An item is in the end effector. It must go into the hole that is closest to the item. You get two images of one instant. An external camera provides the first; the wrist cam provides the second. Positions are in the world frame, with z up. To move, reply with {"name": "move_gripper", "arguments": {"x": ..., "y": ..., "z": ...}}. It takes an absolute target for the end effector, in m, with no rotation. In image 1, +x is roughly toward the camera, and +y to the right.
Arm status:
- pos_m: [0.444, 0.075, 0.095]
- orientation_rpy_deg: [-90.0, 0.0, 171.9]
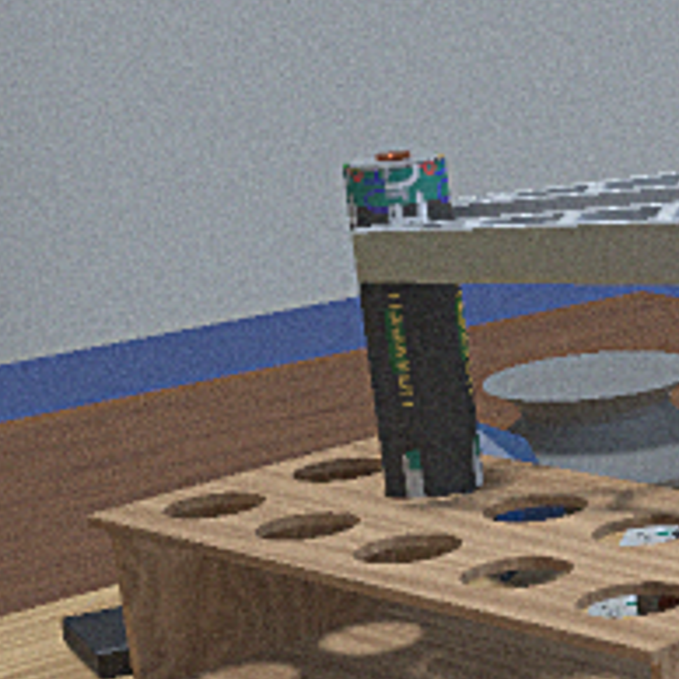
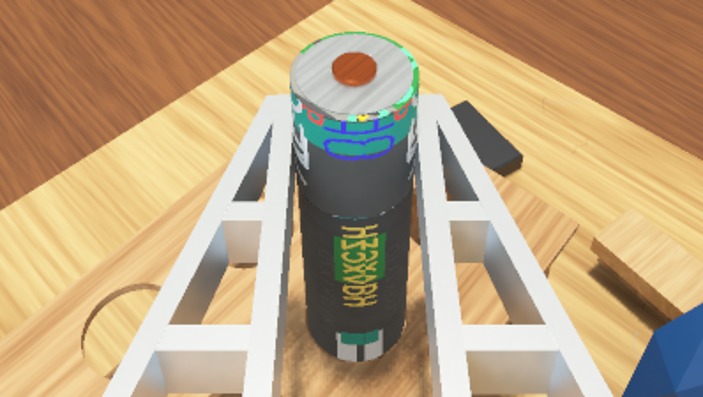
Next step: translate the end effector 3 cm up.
{"name": "move_gripper", "arguments": {"x": 0.444, "y": 0.075, "z": 0.125}}
